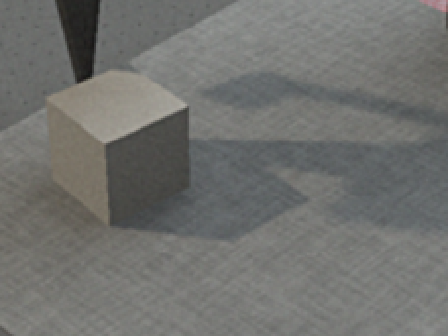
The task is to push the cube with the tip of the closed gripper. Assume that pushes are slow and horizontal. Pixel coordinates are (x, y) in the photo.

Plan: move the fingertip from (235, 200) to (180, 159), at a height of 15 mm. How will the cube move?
It slides, and turns counterclockwise by about 10° (seen from above).

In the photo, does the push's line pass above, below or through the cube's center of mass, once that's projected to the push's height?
Above it

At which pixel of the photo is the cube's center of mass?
(118, 143)

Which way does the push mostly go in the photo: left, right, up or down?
left
